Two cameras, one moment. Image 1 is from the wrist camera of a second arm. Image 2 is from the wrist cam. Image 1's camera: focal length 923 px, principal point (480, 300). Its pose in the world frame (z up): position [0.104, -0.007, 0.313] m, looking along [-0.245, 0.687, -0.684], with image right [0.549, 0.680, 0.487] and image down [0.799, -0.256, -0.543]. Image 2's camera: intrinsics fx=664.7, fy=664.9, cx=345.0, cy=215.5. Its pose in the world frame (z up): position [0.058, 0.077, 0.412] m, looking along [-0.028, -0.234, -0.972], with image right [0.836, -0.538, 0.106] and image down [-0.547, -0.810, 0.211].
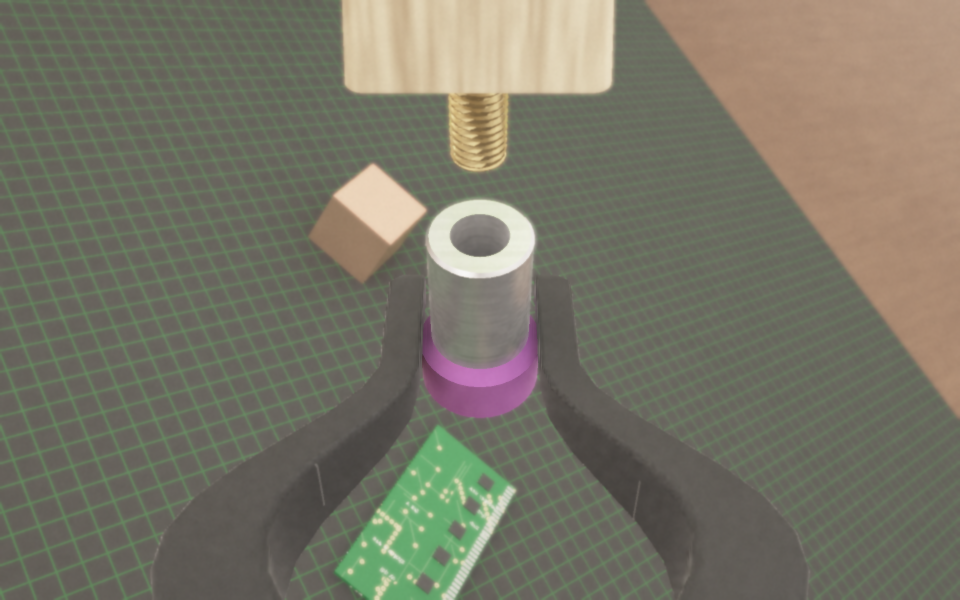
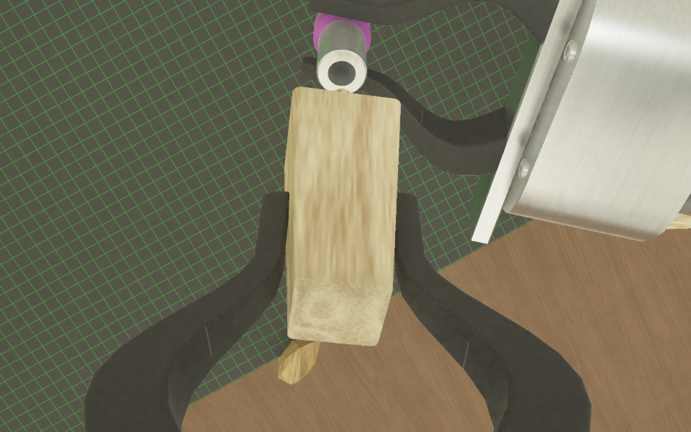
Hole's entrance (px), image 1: (479, 235)
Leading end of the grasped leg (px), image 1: (478, 154)
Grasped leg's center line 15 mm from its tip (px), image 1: (478, 29)
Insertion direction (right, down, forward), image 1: [0.00, 0.65, 0.76]
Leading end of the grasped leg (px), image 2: (340, 99)
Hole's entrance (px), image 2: (341, 73)
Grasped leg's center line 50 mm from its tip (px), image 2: (339, 245)
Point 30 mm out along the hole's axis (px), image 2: (341, 142)
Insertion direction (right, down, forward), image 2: [0.00, -0.65, 0.76]
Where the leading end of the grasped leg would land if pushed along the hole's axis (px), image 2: (341, 74)
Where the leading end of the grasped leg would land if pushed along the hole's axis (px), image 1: (478, 234)
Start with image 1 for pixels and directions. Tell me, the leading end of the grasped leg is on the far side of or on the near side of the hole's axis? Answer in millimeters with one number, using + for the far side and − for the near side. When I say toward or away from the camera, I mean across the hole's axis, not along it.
0.1
